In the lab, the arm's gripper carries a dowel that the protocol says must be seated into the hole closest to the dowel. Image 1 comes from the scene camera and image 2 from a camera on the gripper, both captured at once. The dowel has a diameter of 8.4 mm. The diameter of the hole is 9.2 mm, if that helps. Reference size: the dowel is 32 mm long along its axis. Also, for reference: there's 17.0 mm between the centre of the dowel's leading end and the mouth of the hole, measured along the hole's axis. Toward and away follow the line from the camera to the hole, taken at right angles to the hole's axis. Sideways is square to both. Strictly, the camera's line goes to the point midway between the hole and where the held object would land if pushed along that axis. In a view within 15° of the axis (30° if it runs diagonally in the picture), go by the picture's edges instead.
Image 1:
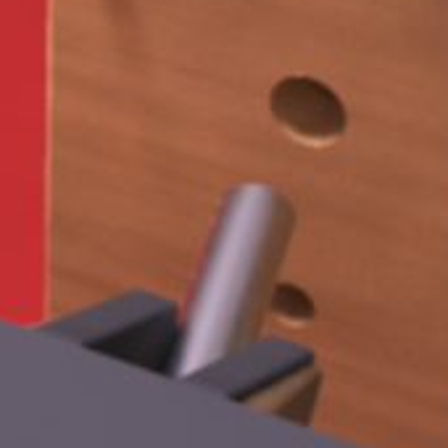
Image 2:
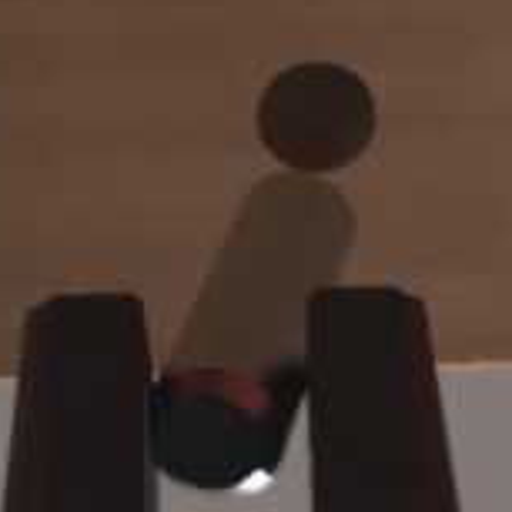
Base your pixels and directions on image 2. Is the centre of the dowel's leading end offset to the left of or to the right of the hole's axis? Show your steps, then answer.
Leading end at (299, 221), hole at (316, 117)
Gap along the axis ≈ 17.0 mm
Pushed straight in, it lands at (292, 117)
Its miss has a component of 24.4 px to the left
Scale that way ≈ 13.15 px/mm
Offset = 24.4 / 13.15 = 1.9 mm
Answer: left
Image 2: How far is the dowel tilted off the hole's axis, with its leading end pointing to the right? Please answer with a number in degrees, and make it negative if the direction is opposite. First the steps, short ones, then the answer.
Leading end at (299, 221)
30 mm back along its center line: (215, 427)
If it were straight, that would be at (315, 465)
The difference has a component of 96.3 px to the left
At about 17.49 px/mm, that's 96.3 / 17.49 = 5.5 mm
Its tail end leans asin(5.5 / 30) = 11° that way, so its leading end points to the right
Answer: 11
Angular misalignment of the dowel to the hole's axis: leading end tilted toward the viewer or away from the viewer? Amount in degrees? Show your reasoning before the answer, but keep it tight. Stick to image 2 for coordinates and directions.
Leading end at (299, 221)
30 mm back along its center line: (215, 427)
If it were straight, that would be at (315, 465)
The difference has a component of 38.9 px toward the viewer
At about 14.55 px/mm, that's 38.9 / 14.55 = 2.7 mm
Its tail end leans asin(2.7 / 30) = 5° that way, so its leading end points away from the viewer
Answer: 5° away
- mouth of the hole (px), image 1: (307, 111)
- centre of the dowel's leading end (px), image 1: (259, 206)
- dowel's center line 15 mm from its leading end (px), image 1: (225, 306)
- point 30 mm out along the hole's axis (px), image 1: (191, 272)
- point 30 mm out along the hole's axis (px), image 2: (334, 316)
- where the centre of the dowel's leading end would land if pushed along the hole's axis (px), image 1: (323, 116)
